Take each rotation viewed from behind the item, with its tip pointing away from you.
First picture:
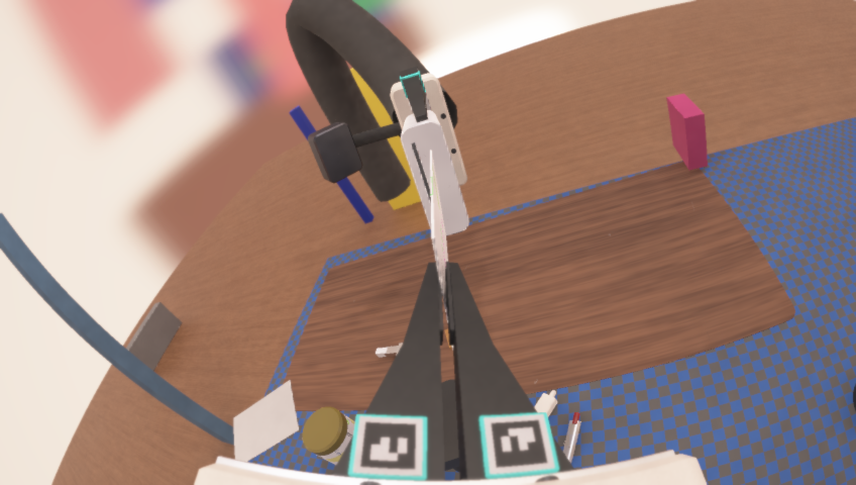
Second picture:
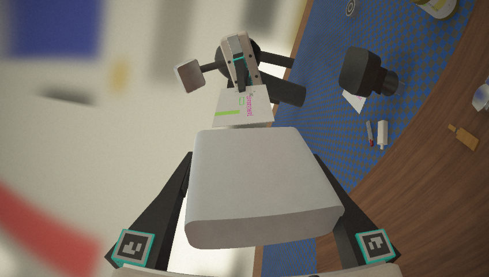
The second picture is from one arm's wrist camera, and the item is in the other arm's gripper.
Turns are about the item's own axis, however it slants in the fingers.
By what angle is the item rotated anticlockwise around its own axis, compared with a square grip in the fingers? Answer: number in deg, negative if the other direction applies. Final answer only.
11
